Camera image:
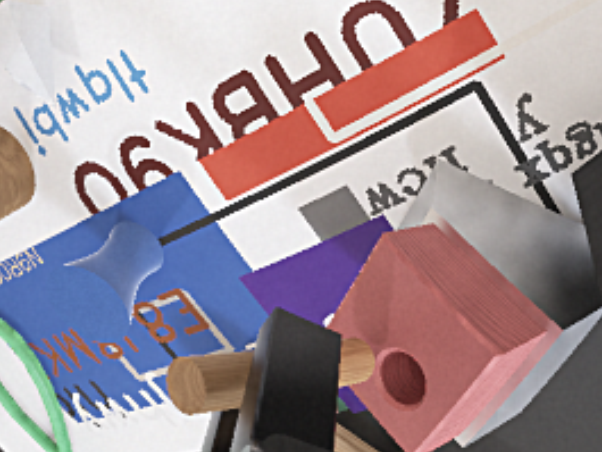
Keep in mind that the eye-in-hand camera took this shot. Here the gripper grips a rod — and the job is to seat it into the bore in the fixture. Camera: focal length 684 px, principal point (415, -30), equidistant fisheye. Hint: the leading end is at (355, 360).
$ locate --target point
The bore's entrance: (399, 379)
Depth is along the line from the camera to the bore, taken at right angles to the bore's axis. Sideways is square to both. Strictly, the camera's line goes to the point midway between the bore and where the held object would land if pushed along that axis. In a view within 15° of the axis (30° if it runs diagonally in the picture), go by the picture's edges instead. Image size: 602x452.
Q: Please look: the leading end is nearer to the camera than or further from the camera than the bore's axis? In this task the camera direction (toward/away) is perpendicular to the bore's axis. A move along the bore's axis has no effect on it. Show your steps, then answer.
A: Leading end at (355, 360), bore at (399, 379)
Gap along the axis ≈ 3.7 mm
Pushed straight in, it lands at (368, 355)
Its miss has a component of 18.2 px further from the camera
Scale that way ≈ 3.6 px/mm
Offset = 18.2 / 3.6 = 5.1 mm
Answer: further

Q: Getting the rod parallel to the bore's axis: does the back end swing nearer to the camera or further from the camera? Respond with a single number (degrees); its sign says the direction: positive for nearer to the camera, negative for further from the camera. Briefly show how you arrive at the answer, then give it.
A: If it were straight, the rod would be seen about 48° from end-on
It's seen about 38° from end-on
Its back end leans 48 - 38 = 10° nearer to the camera, so its leading end points further from the camera
Answer: -10

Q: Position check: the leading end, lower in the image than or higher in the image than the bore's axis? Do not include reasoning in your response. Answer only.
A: higher

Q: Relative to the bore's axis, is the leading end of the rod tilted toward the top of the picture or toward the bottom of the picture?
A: down
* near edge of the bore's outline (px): (419, 372)
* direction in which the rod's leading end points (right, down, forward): [0.53, 0.33, 0.78]
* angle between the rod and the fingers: 50 degrees
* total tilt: 12 degrees
